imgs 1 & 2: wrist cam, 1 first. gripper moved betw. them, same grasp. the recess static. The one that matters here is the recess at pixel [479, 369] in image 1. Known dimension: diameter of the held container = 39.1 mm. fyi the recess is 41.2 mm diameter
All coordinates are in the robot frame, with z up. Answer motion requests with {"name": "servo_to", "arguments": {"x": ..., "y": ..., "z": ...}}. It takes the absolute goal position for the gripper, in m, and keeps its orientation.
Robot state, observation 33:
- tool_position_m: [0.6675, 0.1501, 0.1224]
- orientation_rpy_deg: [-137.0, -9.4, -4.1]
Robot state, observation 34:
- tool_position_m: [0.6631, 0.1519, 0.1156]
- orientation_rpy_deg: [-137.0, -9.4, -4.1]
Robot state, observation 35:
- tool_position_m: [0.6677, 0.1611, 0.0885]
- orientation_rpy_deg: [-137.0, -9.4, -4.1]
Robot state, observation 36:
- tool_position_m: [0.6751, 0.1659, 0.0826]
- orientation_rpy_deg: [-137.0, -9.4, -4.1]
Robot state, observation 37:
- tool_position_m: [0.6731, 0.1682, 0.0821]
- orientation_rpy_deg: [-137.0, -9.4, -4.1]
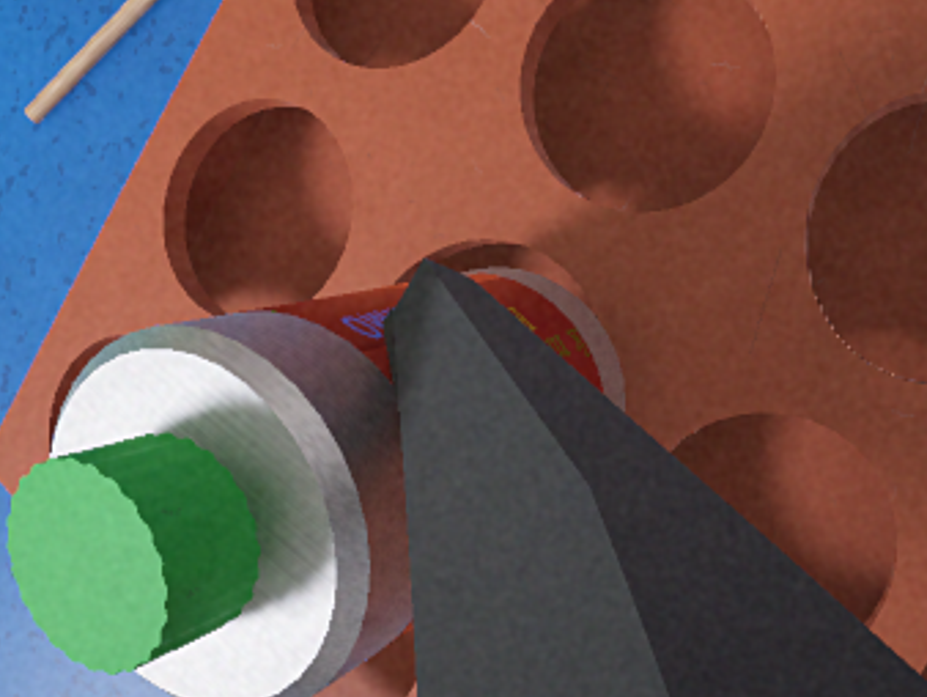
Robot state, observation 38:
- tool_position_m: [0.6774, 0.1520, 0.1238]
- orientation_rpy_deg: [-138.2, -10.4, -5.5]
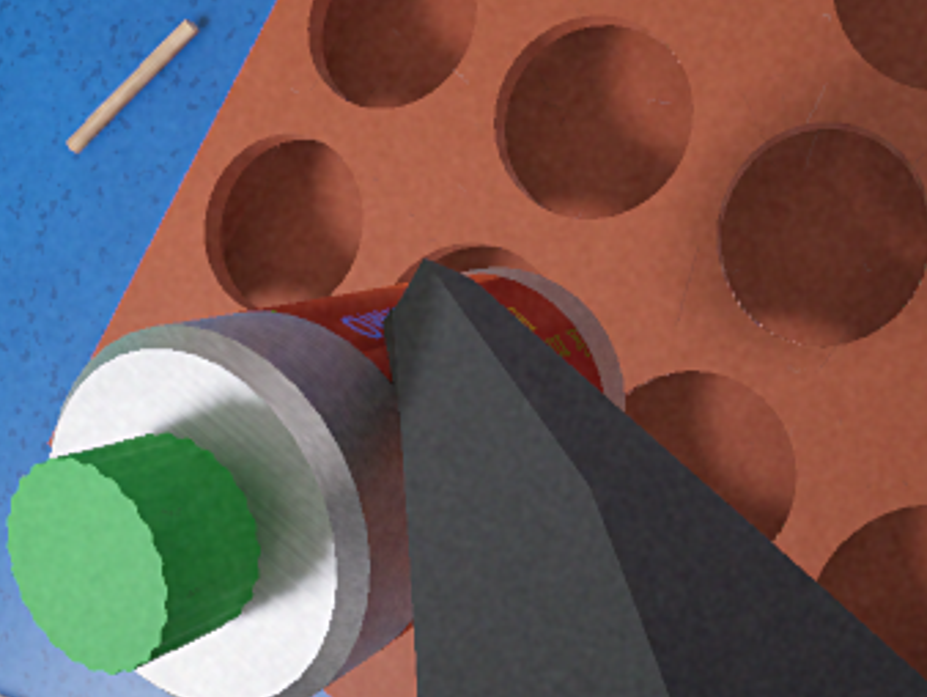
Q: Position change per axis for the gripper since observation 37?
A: [0.0043, -0.0162, 0.0417]
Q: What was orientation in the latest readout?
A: [-138.2, -10.4, -5.5]
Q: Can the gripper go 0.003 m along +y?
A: {"name": "servo_to", "arguments": {"x": 0.6774, "y": 0.1550, "z": 0.1238}}
